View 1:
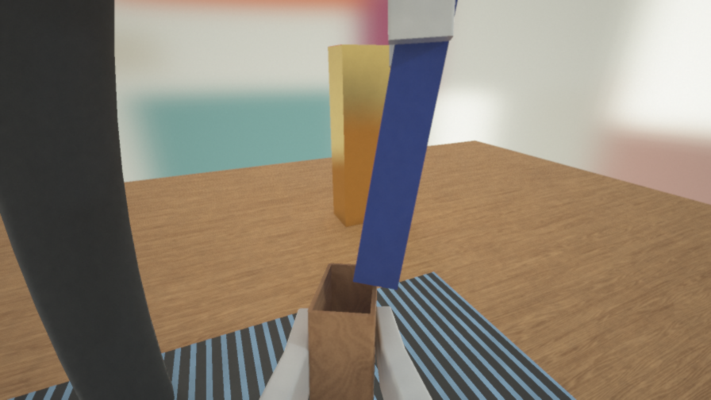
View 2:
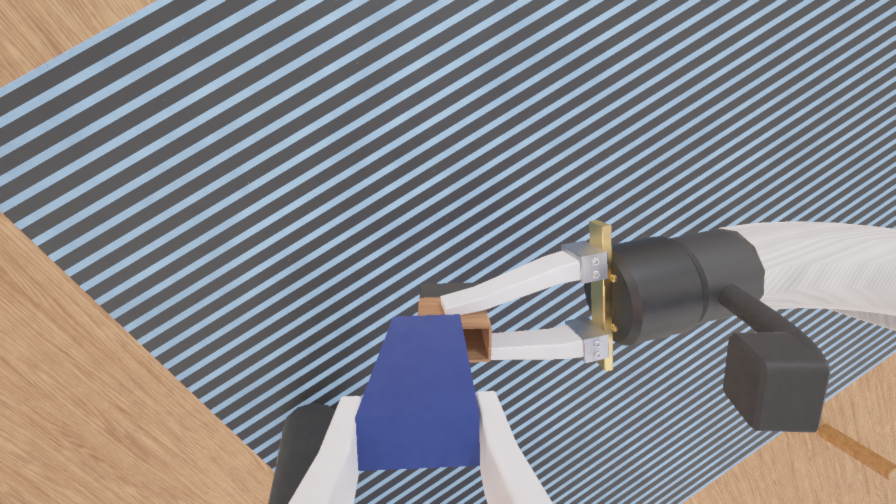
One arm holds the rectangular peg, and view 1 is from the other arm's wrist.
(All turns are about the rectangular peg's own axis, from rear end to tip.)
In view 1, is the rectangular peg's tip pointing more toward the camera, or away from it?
Away
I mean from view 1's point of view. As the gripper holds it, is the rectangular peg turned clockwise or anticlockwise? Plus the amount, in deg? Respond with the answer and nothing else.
Anticlockwise, 2°
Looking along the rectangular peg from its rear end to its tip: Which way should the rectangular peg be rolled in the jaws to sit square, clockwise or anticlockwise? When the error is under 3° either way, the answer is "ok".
ok
